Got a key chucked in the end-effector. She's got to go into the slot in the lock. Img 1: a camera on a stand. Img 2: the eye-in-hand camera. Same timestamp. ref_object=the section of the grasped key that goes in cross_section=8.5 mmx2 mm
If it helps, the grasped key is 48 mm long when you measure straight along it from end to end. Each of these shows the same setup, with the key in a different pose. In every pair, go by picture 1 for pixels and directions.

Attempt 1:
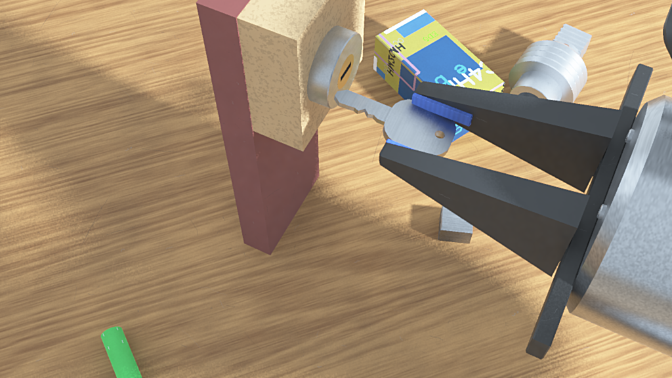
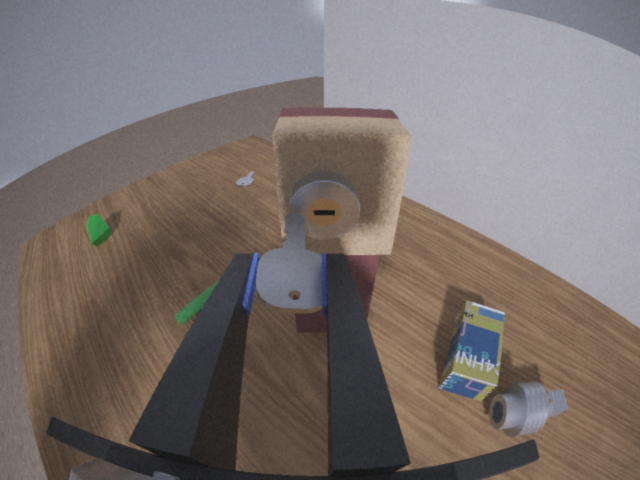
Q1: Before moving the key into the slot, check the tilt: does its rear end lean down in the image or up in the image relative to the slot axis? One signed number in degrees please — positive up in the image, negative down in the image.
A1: -1
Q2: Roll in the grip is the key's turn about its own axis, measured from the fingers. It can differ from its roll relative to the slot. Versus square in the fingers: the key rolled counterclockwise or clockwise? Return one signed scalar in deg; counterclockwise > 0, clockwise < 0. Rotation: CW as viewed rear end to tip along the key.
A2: -9
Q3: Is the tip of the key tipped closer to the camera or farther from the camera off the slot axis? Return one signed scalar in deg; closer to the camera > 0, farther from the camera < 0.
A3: 7
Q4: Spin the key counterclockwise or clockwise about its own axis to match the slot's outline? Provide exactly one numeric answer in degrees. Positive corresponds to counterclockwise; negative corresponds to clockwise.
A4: 9
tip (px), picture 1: (335, 95)

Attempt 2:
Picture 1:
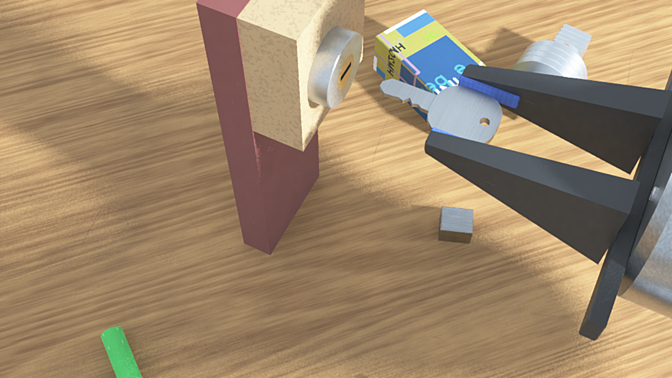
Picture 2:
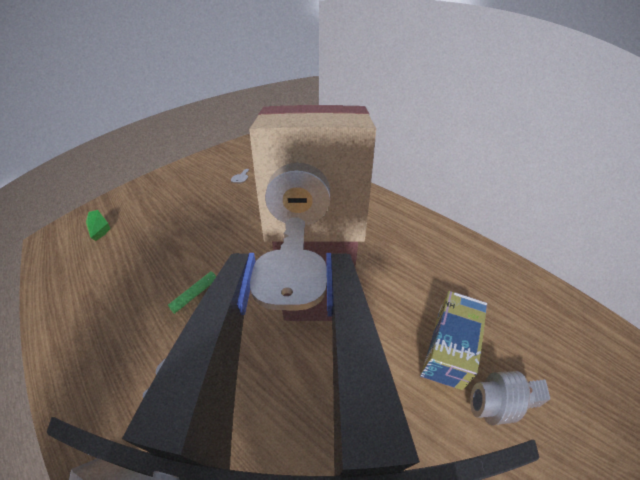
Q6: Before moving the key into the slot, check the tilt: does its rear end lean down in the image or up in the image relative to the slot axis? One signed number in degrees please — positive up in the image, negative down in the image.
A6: 0
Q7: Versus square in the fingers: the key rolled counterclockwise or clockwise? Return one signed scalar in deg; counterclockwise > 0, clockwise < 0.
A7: 0
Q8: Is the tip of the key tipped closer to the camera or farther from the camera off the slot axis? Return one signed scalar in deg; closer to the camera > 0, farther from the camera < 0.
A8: 0
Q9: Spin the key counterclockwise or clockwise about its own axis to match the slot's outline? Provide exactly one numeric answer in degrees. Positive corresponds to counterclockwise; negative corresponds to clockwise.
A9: 0
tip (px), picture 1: (381, 85)
